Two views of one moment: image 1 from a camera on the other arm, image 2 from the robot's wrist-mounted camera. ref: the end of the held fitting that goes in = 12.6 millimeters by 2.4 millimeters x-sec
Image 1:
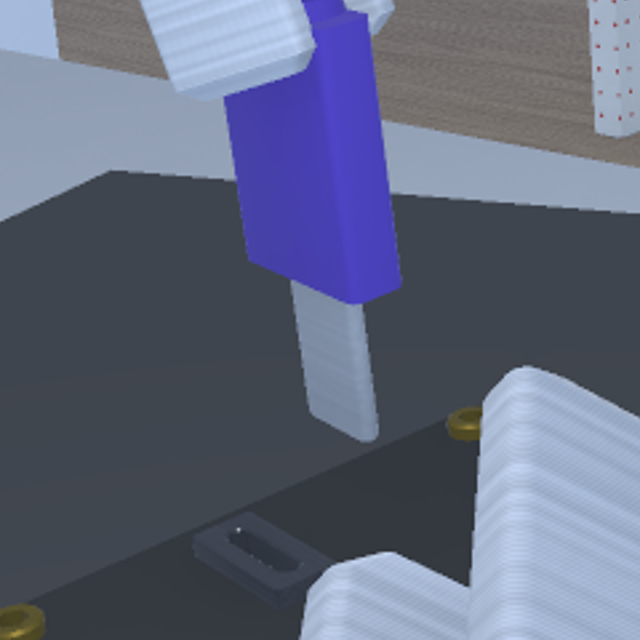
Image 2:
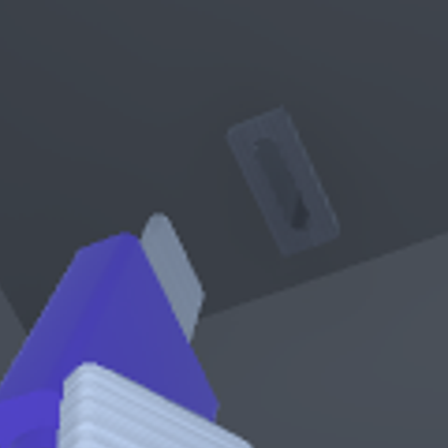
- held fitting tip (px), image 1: (344, 424)
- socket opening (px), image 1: (262, 549)
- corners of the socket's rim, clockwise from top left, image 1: (222, 535), (242, 526), (304, 563), (283, 573)
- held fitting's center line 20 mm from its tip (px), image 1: (322, 269)
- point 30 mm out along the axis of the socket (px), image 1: (235, 306)
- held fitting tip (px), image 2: (177, 258)
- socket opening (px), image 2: (283, 186)
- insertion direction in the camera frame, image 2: [0.24, -0.37, 0.90]
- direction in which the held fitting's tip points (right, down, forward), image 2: [0.20, -0.34, 0.92]
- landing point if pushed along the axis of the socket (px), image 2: (193, 221)
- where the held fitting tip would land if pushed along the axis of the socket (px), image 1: (352, 507)
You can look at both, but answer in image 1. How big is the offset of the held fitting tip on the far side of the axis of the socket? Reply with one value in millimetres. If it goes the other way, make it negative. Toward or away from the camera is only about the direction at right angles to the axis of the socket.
7.0
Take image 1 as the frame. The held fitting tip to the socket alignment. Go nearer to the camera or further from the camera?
nearer
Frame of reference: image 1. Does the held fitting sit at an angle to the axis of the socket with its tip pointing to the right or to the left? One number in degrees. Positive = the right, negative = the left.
2.2
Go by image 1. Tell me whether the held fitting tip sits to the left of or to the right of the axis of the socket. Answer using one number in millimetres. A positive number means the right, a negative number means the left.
10.8
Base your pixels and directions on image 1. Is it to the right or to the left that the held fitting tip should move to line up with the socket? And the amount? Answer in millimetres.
10.8 mm left
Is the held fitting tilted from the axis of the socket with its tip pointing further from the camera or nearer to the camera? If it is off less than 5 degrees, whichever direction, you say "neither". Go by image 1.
neither
